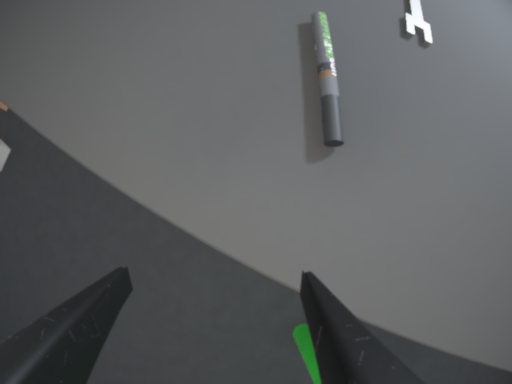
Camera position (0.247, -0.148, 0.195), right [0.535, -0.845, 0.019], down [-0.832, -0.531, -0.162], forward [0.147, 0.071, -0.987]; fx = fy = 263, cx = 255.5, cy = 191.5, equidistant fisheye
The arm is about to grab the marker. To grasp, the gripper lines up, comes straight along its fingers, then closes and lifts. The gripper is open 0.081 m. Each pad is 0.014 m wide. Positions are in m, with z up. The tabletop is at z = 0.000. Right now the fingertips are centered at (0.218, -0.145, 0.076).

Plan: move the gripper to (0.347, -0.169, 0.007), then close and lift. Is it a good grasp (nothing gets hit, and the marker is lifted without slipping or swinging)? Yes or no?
Yes

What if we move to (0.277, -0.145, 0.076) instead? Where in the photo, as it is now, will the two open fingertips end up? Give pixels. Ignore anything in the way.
(193, 177) and (360, 177)

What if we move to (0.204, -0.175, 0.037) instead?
(184, 314) and (315, 313)

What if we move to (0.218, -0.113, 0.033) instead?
(122, 239) and (243, 243)

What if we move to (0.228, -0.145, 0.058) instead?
(152, 259) and (304, 260)

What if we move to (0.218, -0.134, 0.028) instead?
(148, 257) and (272, 260)

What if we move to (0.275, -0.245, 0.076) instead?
(366, 289) and (477, 269)
